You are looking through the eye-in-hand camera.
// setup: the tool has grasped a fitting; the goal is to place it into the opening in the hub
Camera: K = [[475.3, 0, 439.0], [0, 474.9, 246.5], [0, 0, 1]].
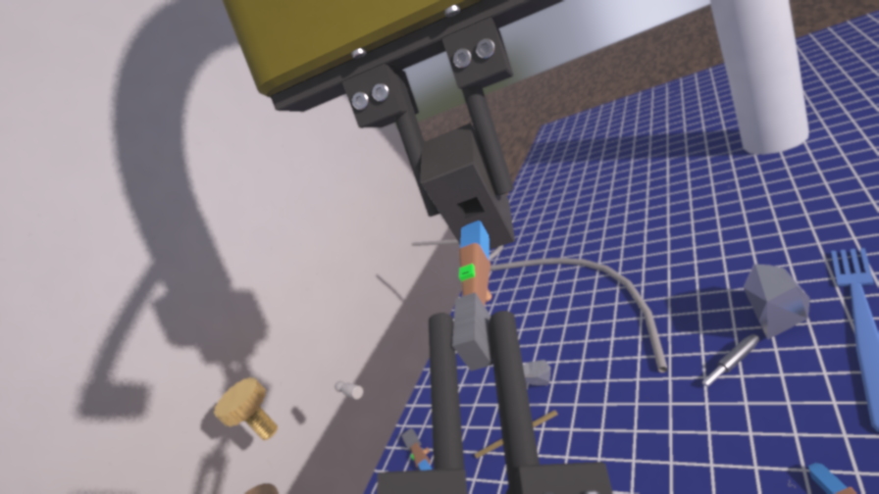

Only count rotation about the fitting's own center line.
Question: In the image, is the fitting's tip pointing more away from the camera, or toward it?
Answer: Away
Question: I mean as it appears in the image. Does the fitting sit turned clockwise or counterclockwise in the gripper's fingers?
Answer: Counterclockwise
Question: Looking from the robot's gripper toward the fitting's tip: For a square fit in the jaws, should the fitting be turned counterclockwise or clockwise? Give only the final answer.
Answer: Clockwise
